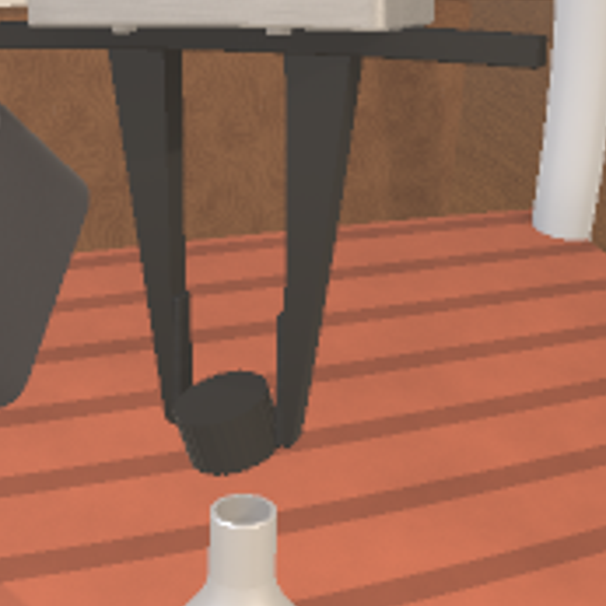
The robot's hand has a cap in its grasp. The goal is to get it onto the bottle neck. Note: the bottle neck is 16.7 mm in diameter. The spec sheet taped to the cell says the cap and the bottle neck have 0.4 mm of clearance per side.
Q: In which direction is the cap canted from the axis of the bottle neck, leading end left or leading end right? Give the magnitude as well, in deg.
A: Right, 16.6°
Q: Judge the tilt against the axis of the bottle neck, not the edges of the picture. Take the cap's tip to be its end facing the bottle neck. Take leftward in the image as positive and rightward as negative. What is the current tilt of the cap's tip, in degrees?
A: -16.6°
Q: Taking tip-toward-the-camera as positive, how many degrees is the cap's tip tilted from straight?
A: -7.3 degrees
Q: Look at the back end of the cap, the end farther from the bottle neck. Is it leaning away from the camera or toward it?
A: Toward it
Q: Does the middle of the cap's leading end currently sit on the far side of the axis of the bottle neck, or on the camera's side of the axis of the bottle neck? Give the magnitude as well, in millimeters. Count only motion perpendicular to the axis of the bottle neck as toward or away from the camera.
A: Camera's side, 4 mm
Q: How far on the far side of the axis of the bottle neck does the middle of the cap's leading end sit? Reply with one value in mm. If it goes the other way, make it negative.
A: -4
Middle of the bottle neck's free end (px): (243, 509)
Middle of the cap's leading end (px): (236, 446)
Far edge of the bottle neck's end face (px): (243, 493)
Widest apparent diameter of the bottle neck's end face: 68 px
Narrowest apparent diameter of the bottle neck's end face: 33 px
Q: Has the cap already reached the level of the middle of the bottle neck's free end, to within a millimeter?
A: No
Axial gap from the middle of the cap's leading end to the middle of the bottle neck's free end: 19 mm
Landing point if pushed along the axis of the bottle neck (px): (235, 518)
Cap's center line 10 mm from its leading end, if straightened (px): (237, 407)
